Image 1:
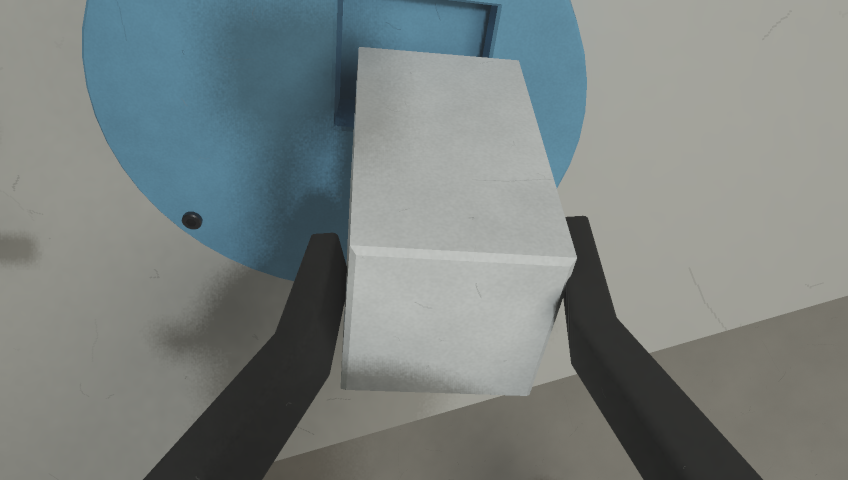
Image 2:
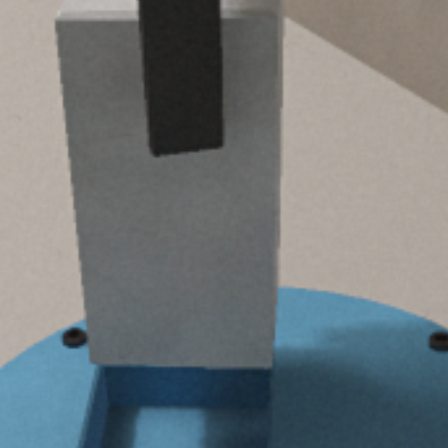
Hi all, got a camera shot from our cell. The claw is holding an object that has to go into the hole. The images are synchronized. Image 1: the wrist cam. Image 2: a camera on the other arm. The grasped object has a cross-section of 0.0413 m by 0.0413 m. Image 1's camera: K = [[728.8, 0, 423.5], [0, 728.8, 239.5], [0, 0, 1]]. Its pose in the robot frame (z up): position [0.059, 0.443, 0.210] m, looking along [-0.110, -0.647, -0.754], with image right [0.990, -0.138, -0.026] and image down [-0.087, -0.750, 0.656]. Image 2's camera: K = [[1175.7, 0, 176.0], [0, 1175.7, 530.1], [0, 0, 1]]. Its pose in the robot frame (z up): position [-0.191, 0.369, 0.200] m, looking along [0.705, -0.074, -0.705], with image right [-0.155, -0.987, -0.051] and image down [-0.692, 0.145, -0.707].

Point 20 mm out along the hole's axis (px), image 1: [407, 106]
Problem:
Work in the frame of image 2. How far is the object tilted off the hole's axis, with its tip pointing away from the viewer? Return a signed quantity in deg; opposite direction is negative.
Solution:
-4
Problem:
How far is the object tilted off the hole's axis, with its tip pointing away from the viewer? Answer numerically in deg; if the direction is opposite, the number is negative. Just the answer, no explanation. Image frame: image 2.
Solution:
-4
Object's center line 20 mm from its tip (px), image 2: [186, 245]
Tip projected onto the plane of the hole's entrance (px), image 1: [431, 82]
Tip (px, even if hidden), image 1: [429, 120]
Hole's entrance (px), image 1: [410, 71]
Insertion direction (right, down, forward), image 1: [0.03, -0.66, 0.75]
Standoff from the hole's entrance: 21.1 mm
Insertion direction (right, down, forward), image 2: [0.05, 0.71, 0.70]
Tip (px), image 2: [189, 322]
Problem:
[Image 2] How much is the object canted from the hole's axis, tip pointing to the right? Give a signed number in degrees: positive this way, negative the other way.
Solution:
-1
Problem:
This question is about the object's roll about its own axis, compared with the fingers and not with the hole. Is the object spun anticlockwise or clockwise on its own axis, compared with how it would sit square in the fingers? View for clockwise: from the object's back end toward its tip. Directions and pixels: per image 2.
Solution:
Clockwise
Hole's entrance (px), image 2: [178, 407]
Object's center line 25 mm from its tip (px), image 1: [434, 174]
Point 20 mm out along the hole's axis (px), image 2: [174, 341]
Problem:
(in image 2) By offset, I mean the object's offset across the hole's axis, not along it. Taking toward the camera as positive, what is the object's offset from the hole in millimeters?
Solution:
-6.0 mm
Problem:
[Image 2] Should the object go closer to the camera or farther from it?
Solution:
Closer
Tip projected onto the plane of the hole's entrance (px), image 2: [192, 392]
